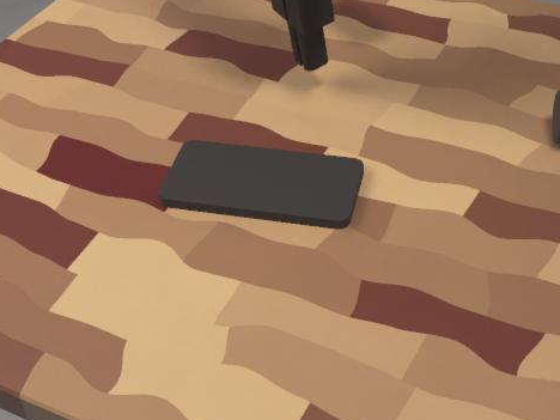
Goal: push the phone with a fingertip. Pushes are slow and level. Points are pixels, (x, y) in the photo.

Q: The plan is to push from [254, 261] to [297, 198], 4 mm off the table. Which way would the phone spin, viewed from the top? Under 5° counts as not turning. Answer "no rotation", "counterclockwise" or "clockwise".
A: counterclockwise
